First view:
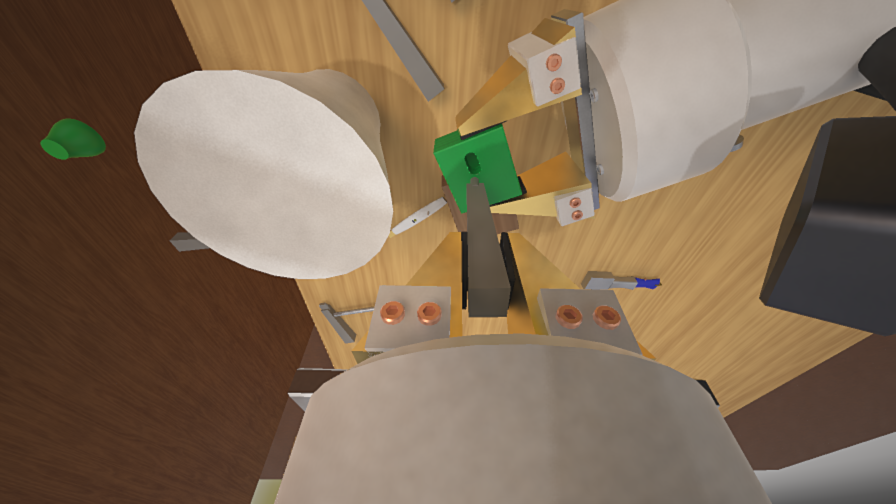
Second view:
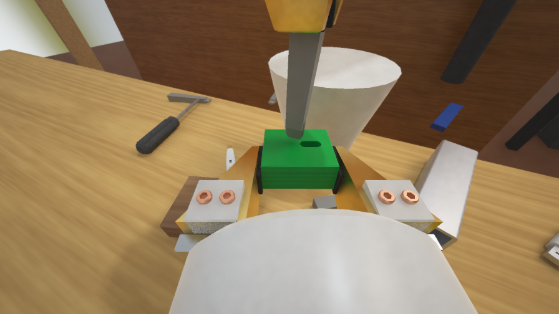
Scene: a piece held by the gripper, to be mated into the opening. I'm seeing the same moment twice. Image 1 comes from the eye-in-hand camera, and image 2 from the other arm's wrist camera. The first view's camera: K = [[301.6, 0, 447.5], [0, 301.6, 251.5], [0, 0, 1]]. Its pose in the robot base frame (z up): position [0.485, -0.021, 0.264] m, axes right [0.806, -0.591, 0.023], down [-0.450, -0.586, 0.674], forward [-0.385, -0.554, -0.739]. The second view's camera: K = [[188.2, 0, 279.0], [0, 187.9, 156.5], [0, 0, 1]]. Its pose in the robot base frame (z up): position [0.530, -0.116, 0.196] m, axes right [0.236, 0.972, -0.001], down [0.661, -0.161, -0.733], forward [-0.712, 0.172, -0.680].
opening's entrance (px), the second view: [310, 143]
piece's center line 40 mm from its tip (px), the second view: [305, 52]
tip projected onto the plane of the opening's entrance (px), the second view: [293, 140]
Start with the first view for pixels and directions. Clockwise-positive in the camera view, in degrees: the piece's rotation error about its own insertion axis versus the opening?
20.0°
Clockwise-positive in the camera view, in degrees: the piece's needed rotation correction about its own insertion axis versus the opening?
-20.0°
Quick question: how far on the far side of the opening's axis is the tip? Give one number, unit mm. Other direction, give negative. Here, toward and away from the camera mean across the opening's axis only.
9.0
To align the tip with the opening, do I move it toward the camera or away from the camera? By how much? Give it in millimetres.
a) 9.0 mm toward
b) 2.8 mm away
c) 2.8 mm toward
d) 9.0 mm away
a
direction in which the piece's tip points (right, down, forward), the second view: [-0.06, 0.74, 0.67]
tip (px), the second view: [293, 136]
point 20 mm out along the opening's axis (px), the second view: [314, 108]
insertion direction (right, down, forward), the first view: [0.03, -0.69, 0.73]
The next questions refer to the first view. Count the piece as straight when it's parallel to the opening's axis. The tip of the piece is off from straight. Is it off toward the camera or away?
away
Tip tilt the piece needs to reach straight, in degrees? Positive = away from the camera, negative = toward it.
-3.7°
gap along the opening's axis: 2.8 mm
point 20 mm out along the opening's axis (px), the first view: [474, 187]
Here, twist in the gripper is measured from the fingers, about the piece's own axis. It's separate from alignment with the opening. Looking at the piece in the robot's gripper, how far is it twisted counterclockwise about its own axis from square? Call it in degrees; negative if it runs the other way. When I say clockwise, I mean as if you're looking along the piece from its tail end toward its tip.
2.1
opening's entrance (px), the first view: [472, 164]
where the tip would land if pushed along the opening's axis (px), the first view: [473, 181]
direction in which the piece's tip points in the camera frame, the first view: [0.01, -0.64, 0.77]
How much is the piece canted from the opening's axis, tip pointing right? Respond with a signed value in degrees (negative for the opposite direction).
-1.3
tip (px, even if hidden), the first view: [474, 184]
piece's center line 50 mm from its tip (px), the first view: [482, 251]
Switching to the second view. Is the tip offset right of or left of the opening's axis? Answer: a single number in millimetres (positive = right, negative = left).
-8.9
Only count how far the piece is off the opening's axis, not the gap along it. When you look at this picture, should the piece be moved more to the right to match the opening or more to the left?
right
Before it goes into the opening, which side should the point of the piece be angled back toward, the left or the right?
It should be angled back toward the right.
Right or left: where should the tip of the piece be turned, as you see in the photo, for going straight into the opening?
right
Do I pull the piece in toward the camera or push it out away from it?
Pull it in toward the camera, 1.2 mm.
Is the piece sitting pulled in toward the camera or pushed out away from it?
Pushed out away from the camera, 1.2 mm.
